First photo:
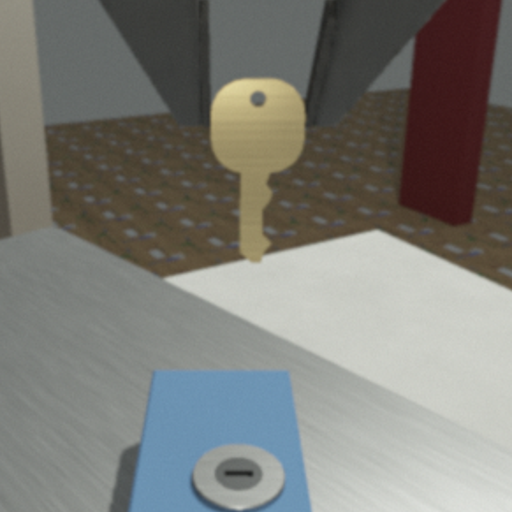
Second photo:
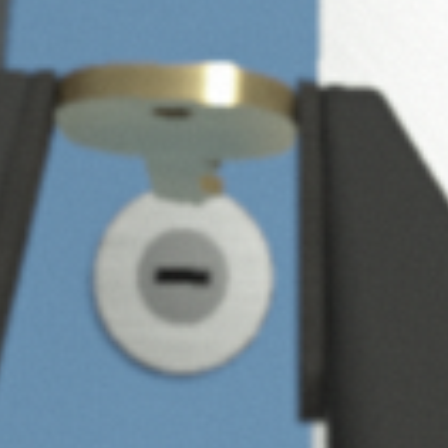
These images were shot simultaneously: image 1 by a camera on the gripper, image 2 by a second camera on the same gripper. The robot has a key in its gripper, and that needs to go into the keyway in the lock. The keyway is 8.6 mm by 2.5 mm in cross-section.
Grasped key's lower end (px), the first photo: (256, 261)
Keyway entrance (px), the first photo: (238, 473)
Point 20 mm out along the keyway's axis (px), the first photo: (239, 416)
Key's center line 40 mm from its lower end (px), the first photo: (257, 107)
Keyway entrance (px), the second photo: (182, 276)
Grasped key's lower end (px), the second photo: (192, 195)
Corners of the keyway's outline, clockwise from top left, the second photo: (155, 265), (211, 269), (210, 286), (154, 283)
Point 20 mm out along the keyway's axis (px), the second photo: (176, 256)
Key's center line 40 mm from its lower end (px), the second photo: (174, 101)
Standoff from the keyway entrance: 68 mm
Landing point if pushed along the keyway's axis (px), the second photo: (208, 276)
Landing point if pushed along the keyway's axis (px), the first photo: (251, 473)
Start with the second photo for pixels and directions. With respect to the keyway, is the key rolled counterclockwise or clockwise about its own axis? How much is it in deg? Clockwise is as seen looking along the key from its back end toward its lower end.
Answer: 0°
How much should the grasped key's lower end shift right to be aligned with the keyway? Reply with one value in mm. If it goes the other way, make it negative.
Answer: -4
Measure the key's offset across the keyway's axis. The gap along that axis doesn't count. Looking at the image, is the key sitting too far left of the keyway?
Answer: No
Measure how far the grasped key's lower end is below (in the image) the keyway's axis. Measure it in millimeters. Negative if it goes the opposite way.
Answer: 0
